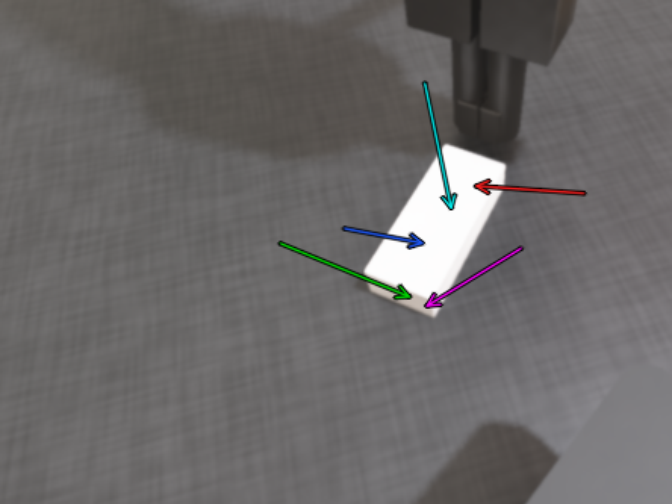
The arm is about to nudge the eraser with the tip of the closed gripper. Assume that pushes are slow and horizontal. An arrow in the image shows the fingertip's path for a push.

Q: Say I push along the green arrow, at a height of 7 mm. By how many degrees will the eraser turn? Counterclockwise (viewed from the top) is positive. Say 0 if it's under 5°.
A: 36

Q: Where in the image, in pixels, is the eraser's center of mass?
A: (440, 225)

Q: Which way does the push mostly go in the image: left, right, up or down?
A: right
